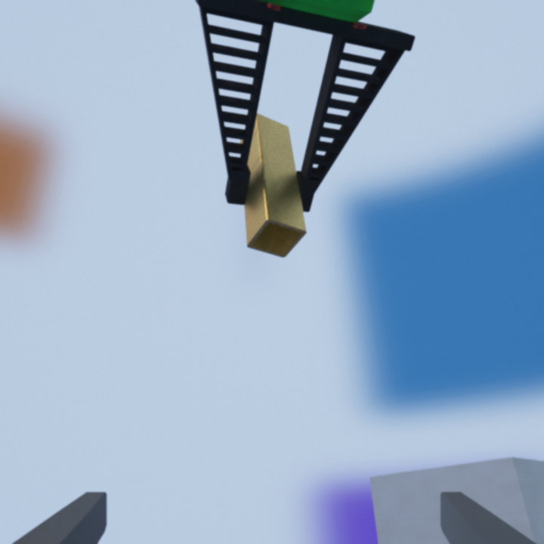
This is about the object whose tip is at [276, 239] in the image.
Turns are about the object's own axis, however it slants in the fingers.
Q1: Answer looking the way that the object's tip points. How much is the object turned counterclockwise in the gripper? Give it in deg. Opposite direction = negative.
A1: +14.8
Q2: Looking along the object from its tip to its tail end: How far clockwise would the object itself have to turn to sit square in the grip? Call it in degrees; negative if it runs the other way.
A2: -14.8
